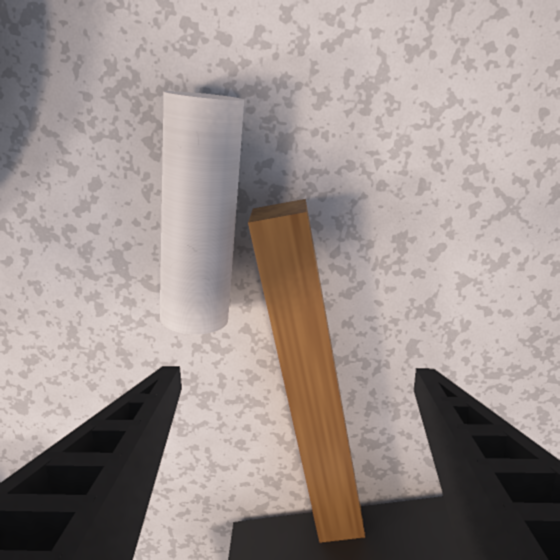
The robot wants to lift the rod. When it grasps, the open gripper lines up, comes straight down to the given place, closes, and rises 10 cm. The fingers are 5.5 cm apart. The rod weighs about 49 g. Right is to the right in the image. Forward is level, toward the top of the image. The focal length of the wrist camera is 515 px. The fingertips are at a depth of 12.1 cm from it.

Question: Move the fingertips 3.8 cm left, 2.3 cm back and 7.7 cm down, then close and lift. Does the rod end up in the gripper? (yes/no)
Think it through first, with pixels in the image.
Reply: Open fingertips: (131, 318) and (269, 318)
Their height above the table: 2.5 cm
Way in: clear.
The fingers overlap it by 0.3 cm from their tips.
They meet a corner or a slope.
That's too steep for friction to hold.
Answer: no
